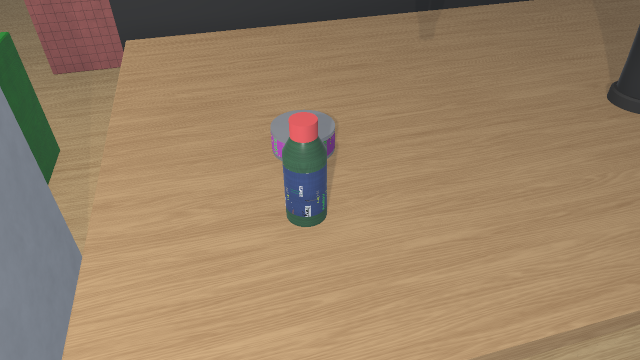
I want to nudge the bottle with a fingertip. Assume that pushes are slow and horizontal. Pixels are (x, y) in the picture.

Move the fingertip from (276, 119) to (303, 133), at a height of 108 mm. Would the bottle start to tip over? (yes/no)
yes
